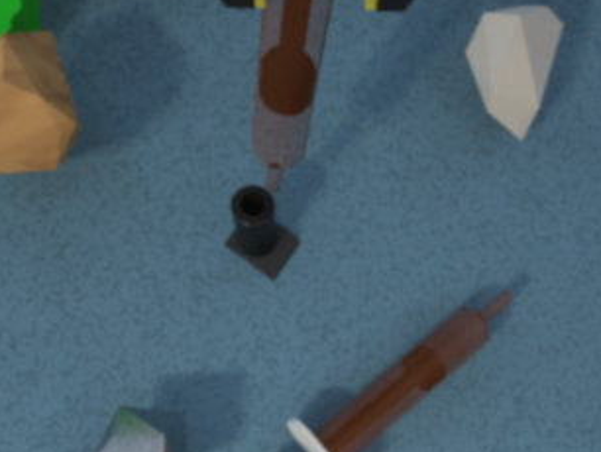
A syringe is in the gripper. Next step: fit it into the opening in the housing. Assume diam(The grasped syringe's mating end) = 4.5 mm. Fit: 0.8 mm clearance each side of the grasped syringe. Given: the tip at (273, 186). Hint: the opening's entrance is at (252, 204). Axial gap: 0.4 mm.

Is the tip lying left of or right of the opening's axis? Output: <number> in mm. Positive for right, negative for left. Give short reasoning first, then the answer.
Tip at (273, 186), opening at (252, 204)
Gap along the axis ≈ 0.4 mm
Pushed straight in, it lands at (273, 187)
Its miss has a component of 22.7 px right
Scale that way ≈ 4.07 px/mm
Offset = 22.7 / 4.07 = 5.6 mm
Final answer: 5.6
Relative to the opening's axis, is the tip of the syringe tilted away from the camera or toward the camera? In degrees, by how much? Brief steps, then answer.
Tip at (273, 186)
30 mm back along its center line: (286, 89)
If it were straight, that would be at (264, 98)
The difference has a component of 8.7 px away from the camera
At about 4.56 px/mm, that's 8.7 / 4.56 = 1.9 mm
Its back end leans asin(1.9 / 30) = 4° that way, so its tip points toward the camera
Final answer: toward, 4 degrees
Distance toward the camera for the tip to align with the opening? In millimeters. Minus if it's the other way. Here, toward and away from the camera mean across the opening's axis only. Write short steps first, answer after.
Tip at (273, 186), opening at (252, 204)
Gap along the axis ≈ 0.4 mm
Pushed straight in, it lands at (273, 187)
Its miss has a component of 15.2 px away from the camera
Scale that way ≈ 3.85 px/mm
Offset = 15.2 / 3.85 = 3.9 mm
Final answer: 3.9
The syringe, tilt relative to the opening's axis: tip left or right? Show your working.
Tip at (273, 186)
30 mm back along its center line: (286, 89)
If it were straight, that would be at (264, 98)
The difference has a component of 22.6 px right
At about 4.9 px/mm, that's 22.6 / 4.9 = 4.6 mm
Its back end leans asin(4.6 / 30) = 9° that way, so its tip points left
Final answer: left
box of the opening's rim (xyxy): [240, 192, 265, 216]
